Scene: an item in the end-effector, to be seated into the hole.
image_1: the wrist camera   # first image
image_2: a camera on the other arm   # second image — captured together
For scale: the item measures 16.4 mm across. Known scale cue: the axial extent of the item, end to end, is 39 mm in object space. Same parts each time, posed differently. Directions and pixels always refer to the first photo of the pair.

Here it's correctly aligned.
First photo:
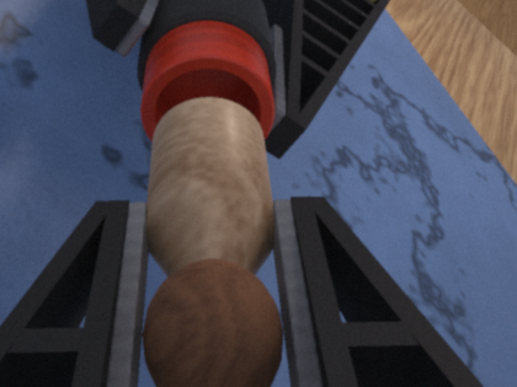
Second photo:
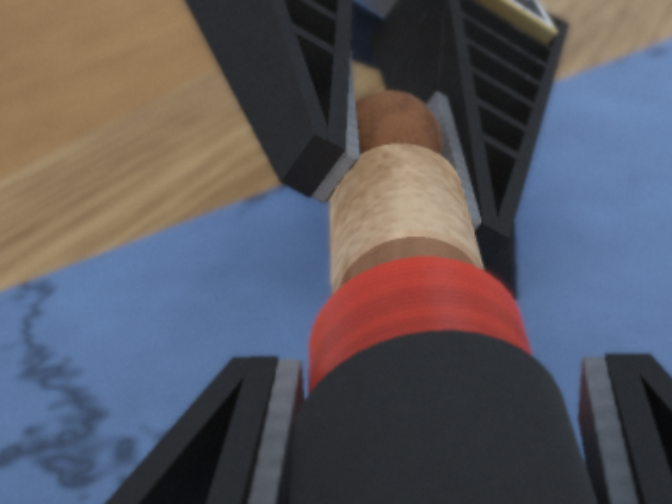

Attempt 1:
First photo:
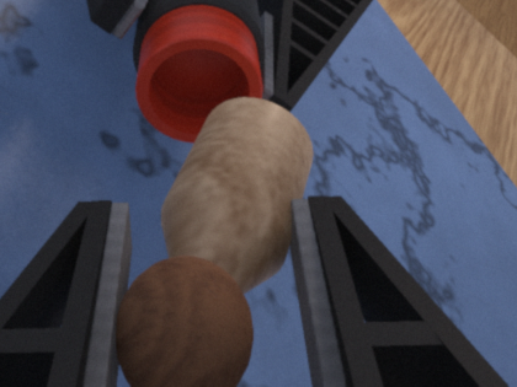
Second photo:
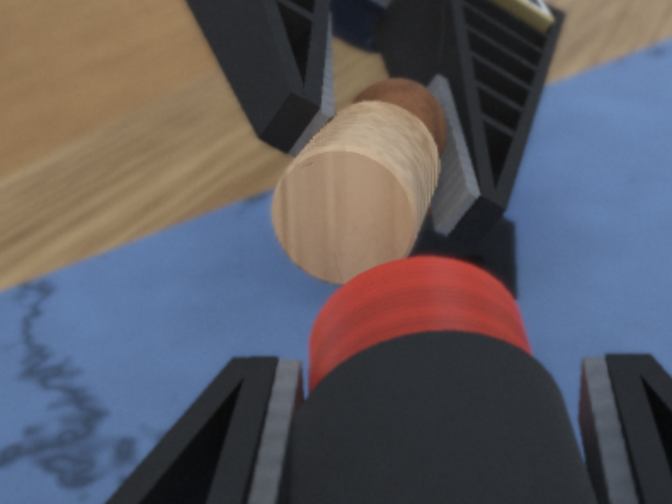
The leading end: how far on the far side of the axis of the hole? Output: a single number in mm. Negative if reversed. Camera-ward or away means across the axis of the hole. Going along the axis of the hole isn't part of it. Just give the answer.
-0.3
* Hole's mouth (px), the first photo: (199, 92)

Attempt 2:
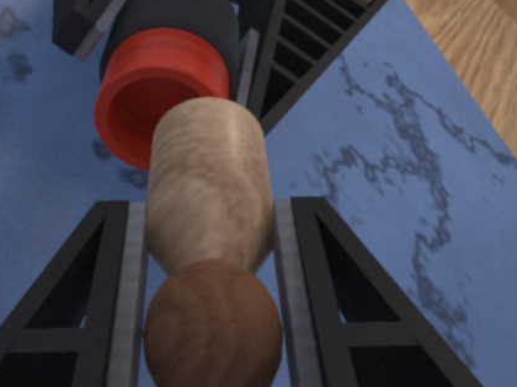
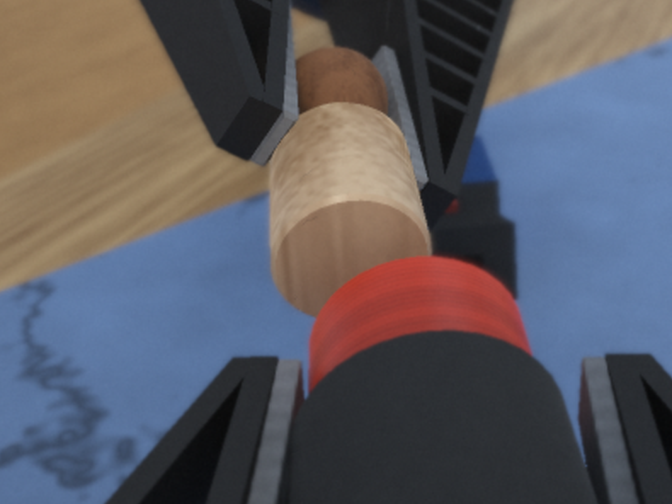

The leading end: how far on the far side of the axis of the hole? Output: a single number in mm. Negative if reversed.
-2.4
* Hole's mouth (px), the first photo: (159, 122)
